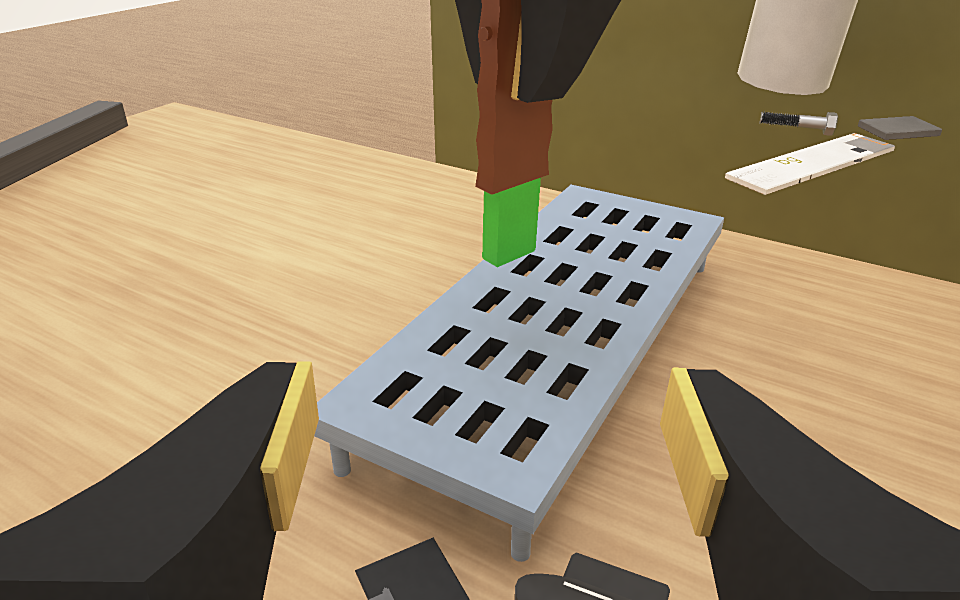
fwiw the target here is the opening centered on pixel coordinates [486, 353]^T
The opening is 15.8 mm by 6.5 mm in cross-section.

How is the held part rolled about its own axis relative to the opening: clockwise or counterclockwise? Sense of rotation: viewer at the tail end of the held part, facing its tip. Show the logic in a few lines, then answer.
Across its tip, its midline runs from [490, 263] to [527, 247]
Matched to the opening, that would run from [497, 266] to [520, 245]
So it's rolled about 19° clockwise
So: Clockwise

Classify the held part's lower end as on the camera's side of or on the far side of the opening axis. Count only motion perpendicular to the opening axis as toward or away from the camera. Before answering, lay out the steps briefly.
Tip at [509, 255], opening at [486, 353]
Gap along the axis ≈ 27.7 mm
Pushed straight in, it lands at [507, 332]
Its miss has a component of 20.6 px away from the camera
Scale that way ≈ 1.9 px/mm
Offset = 20.6 / 1.9 = 10.8 mm
So: Far side

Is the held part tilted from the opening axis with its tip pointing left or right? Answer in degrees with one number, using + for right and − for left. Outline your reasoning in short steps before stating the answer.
Tip at [509, 255]
30 mm back along its center line: [513, 158]
If it were straight, that would be at [511, 158]
The difference has a component of 2.2 px right
At about 3.7 px/mm, that's 2.2 / 3.7 = 0.6 mm
Its tail end leans asin(0.6 / 30) = 1° that way, so its tip points left
So: -1
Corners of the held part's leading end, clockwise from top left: [483, 259], [520, 244], [534, 251], [497, 267]
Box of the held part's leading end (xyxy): [483, 244, 534, 267]
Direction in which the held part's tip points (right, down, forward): [-0.02, 0.84, 0.54]
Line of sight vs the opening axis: 53 degrees
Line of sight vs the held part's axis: 61 degrees
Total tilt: 1 degree
